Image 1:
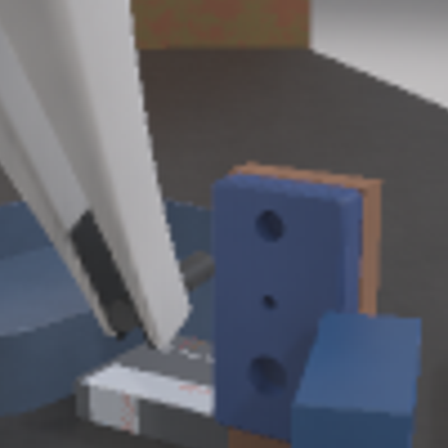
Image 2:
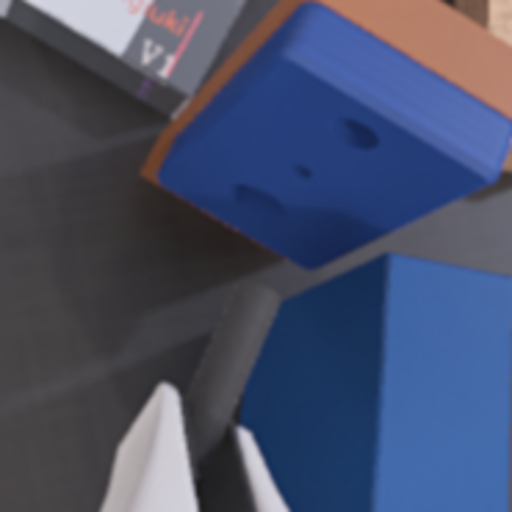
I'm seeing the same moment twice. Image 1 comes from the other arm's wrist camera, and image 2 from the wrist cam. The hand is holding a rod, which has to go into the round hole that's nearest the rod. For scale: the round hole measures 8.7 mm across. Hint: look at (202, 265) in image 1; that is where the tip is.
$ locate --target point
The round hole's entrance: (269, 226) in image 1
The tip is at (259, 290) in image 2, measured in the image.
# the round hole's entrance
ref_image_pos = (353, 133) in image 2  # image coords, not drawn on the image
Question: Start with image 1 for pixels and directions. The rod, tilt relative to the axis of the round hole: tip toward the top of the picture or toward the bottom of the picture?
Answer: Up
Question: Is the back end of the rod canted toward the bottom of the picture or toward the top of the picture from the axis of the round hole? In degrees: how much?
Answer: 5 degrees down
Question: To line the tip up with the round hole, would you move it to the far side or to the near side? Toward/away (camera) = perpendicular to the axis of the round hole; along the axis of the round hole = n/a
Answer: Near side
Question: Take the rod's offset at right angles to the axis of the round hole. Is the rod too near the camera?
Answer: No
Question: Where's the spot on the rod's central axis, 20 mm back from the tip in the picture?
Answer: (159, 293)
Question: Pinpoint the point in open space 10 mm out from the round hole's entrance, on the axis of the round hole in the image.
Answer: (250, 235)
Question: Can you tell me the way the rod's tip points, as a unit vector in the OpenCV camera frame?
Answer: [0.51, -0.41, 0.76]
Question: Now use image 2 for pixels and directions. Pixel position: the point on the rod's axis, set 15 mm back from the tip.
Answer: (220, 378)
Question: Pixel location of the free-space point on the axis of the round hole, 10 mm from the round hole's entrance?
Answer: (329, 184)
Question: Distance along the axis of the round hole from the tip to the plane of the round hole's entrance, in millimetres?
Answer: 30 mm
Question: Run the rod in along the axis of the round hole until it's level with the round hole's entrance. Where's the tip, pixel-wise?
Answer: (333, 134)
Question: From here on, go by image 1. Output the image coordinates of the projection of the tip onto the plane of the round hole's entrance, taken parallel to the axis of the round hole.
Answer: (263, 238)
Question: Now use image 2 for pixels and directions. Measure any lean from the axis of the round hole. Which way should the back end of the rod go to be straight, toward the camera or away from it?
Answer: Toward the camera, by 4°.
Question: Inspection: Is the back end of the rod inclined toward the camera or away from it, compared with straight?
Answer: The back end is inclined 4° away from the camera.
